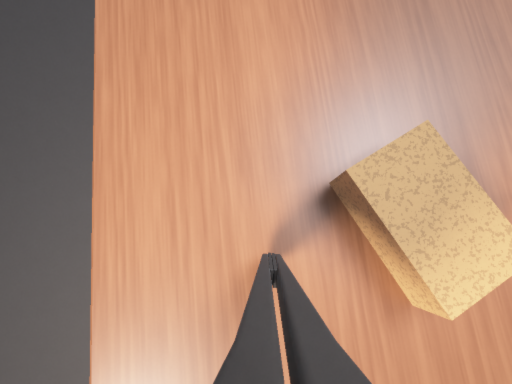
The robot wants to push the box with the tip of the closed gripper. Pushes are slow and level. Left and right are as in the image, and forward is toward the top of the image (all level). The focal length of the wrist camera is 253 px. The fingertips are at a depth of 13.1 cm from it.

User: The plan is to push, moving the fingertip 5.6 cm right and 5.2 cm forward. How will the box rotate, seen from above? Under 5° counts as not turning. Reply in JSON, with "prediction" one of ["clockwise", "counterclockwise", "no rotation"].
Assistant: {"prediction": "clockwise"}
